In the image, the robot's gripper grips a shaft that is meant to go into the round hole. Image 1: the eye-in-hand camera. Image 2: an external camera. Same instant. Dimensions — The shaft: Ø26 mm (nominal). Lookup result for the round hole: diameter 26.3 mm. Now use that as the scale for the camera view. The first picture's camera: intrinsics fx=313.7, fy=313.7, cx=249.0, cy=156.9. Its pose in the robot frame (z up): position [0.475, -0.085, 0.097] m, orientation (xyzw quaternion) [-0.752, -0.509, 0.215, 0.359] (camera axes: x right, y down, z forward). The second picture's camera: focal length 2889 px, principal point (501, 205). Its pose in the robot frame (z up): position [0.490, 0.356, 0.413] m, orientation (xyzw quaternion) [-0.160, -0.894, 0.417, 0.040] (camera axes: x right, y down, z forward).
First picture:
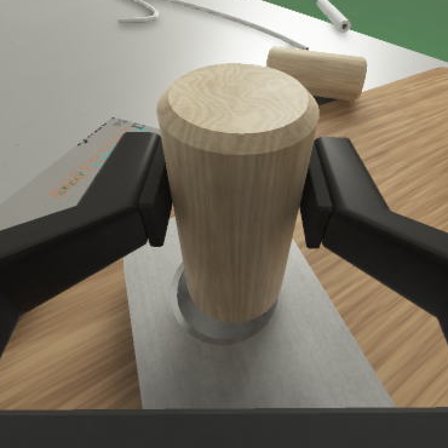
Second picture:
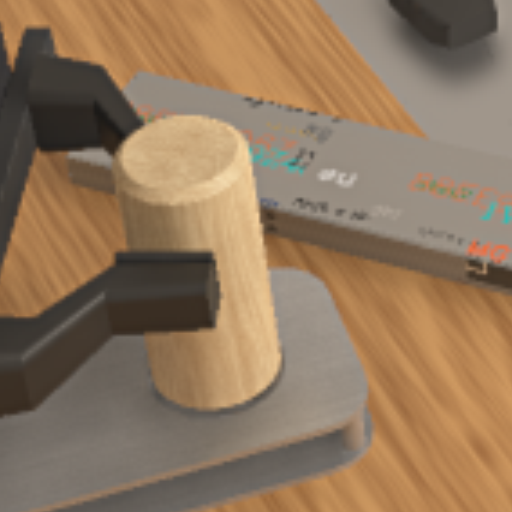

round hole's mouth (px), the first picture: (225, 285)
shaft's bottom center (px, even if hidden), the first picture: (234, 276)
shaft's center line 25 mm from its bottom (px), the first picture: (236, 219)
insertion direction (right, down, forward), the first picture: [-0.04, 0.76, 0.65]
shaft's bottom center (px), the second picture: (217, 370)
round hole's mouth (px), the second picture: (211, 368)
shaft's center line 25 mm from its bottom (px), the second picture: (201, 278)
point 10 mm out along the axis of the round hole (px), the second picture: (205, 332)
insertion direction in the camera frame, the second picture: [0.06, 0.76, 0.65]
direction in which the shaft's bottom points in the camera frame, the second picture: [0.06, 0.76, 0.65]
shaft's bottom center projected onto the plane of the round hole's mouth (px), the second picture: (218, 377)
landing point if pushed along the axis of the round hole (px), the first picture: (234, 280)

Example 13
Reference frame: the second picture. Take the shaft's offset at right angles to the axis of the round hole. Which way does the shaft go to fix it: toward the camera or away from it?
Away from the camera, 3.0 mm.

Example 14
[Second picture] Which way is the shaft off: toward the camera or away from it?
Toward the camera, 3.0 mm.

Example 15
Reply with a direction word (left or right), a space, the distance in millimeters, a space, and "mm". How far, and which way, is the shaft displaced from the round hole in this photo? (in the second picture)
right 1.0 mm

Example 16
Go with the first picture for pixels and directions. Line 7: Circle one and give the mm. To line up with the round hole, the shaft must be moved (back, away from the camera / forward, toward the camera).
Forward, toward the camera, 1.6 mm

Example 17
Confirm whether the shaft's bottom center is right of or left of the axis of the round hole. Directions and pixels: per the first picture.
right

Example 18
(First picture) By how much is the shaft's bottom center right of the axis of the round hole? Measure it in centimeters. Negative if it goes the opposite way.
0.27
